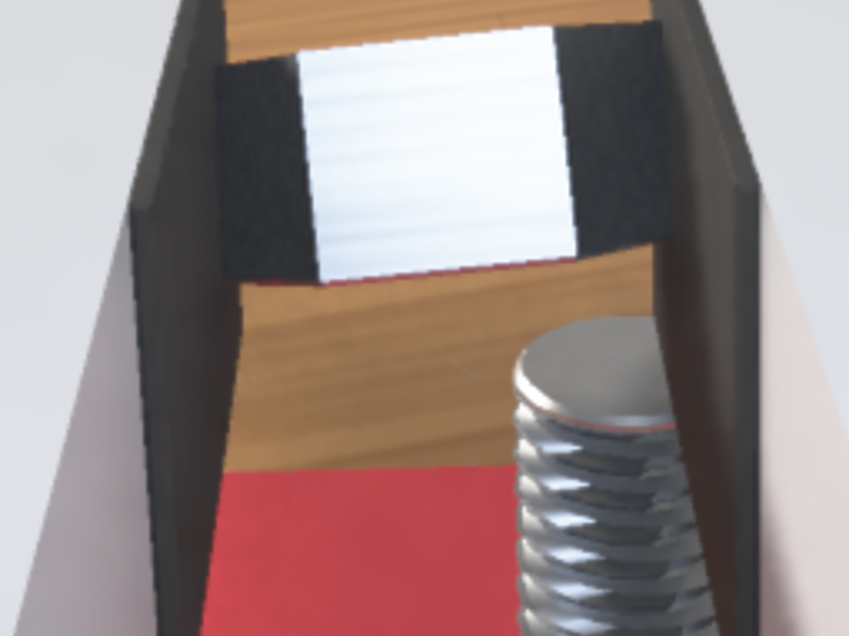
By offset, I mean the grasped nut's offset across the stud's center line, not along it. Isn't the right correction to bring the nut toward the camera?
No
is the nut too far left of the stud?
yes
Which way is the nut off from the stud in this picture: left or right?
left
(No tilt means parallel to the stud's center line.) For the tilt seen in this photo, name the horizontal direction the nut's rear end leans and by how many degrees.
Left, 5°
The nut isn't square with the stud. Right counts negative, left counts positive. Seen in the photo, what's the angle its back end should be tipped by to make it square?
-5°
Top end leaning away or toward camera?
away
